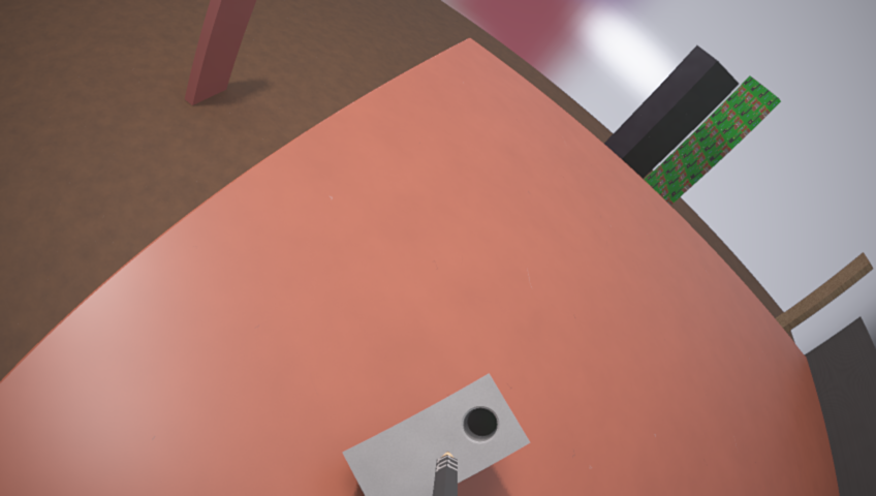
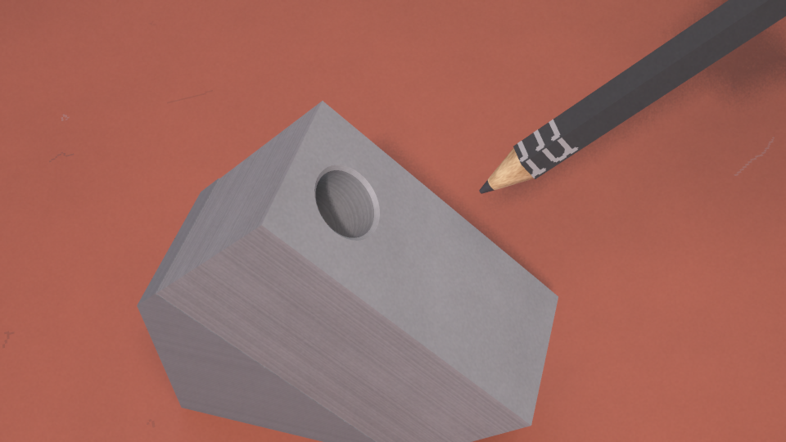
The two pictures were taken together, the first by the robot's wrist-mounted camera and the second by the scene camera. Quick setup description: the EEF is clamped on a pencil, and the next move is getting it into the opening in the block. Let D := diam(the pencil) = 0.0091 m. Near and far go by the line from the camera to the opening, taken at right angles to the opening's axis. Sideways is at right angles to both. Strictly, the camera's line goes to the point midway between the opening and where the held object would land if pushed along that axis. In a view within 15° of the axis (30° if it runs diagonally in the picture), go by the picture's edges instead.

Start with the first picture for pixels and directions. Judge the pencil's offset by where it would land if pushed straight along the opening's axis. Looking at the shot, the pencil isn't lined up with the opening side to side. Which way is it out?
Left

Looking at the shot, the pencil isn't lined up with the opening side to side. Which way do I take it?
Right

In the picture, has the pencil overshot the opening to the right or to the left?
It has overshot to the left.

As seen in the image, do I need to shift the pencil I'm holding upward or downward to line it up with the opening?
upward

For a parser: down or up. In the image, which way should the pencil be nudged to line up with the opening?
up

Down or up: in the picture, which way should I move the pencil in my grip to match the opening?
up

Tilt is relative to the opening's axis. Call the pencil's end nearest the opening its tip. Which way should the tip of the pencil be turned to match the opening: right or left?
Right

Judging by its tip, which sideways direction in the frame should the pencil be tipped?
Right

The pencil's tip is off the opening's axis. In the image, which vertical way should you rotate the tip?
Down

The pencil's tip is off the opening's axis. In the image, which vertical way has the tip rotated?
Up

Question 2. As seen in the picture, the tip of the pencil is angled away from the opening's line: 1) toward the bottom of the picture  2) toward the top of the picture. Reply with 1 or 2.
2
